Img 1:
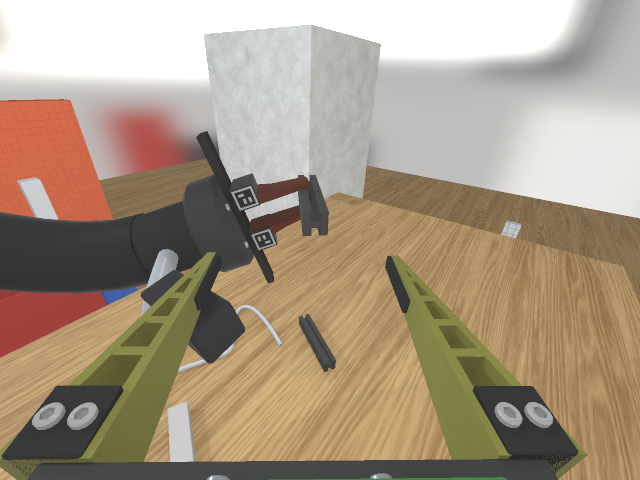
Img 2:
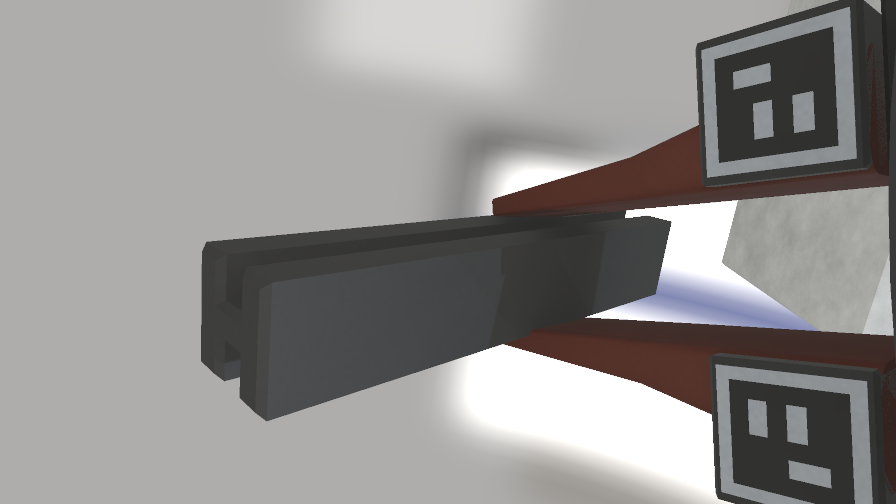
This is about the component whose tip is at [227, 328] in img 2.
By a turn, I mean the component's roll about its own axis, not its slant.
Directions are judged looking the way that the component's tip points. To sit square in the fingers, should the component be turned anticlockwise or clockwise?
clockwise

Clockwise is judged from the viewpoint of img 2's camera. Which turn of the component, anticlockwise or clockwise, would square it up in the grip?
anticlockwise

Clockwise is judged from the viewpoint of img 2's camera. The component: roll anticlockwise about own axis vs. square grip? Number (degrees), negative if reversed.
-18

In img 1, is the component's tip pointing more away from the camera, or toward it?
toward
